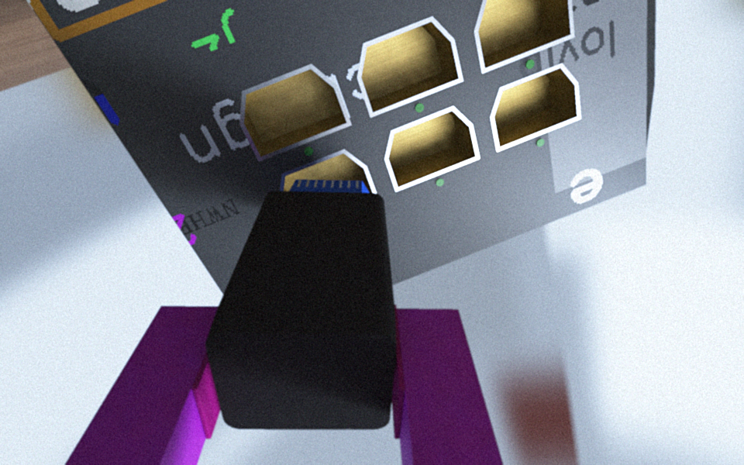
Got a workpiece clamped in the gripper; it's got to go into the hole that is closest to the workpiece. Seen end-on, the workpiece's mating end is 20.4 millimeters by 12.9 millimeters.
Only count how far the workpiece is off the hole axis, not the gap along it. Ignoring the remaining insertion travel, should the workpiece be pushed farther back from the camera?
No.

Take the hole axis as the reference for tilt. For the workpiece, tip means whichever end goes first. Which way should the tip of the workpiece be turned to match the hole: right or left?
Left

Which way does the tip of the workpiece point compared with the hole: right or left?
Right

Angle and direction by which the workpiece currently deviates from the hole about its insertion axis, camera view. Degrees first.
20° clockwise

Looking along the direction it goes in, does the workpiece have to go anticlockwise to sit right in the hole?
Yes

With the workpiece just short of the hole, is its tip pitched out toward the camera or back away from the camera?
Out toward the camera
